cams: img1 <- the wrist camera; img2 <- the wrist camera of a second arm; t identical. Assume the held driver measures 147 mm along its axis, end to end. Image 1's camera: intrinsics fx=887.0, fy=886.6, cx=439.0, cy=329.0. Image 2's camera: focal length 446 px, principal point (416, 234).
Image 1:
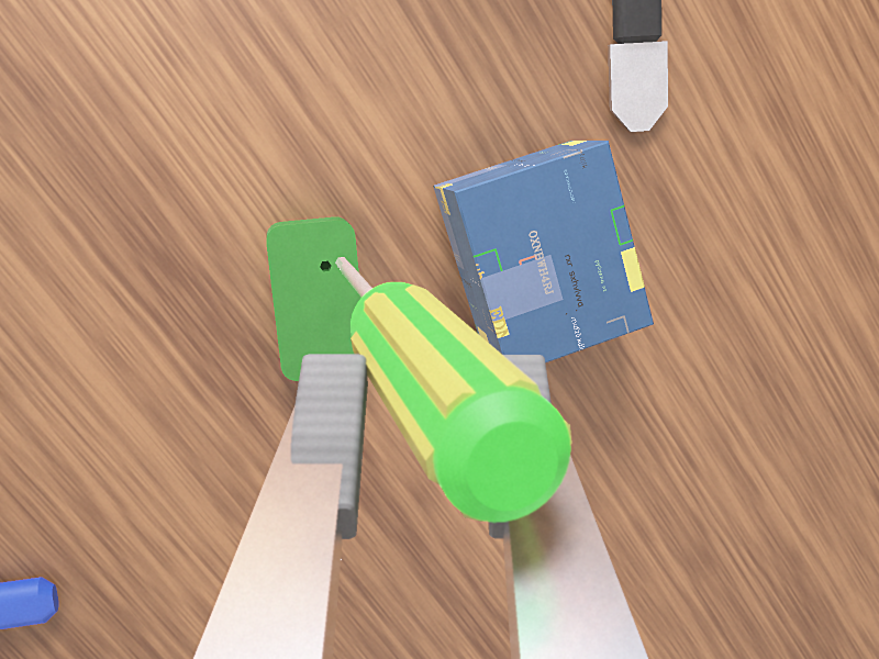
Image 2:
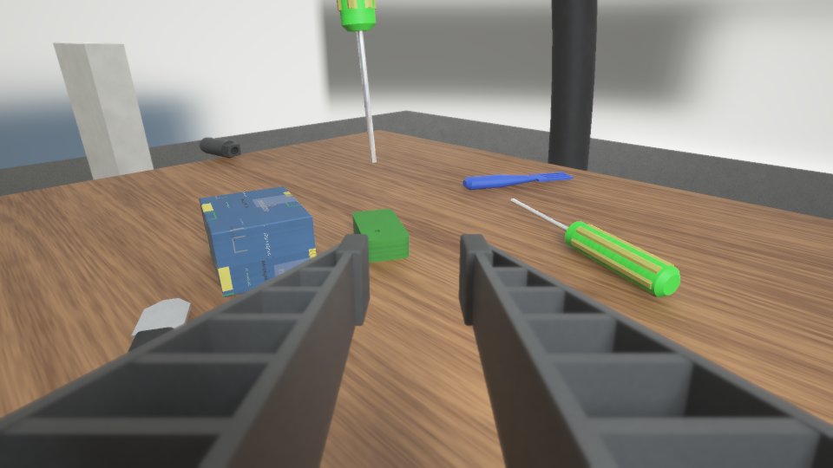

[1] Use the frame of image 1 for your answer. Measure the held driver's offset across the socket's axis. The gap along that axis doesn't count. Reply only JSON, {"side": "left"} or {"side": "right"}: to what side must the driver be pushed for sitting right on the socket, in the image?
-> {"side": "left"}

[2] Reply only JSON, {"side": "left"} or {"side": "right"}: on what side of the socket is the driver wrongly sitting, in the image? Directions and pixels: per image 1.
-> {"side": "right"}

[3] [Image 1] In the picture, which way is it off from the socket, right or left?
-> right

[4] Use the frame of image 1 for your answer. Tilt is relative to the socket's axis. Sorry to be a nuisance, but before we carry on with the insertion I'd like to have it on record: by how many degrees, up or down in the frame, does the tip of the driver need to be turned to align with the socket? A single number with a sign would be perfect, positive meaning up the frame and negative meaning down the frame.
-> -2.6°

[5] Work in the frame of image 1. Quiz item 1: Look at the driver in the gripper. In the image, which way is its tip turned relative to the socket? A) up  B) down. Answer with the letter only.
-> A

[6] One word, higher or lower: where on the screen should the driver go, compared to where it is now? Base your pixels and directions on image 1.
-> lower

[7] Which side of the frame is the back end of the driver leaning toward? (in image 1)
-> Right
